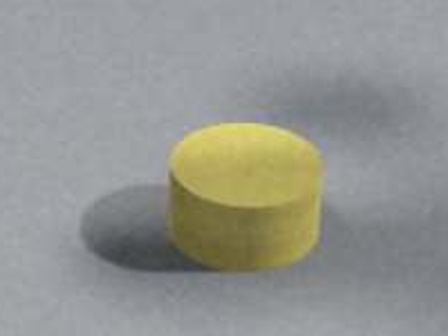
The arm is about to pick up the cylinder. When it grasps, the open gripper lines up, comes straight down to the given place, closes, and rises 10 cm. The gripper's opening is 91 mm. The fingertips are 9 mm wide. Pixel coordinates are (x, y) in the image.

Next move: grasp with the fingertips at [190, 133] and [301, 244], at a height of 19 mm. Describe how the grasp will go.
It's held firmly, and lifts cleanly.
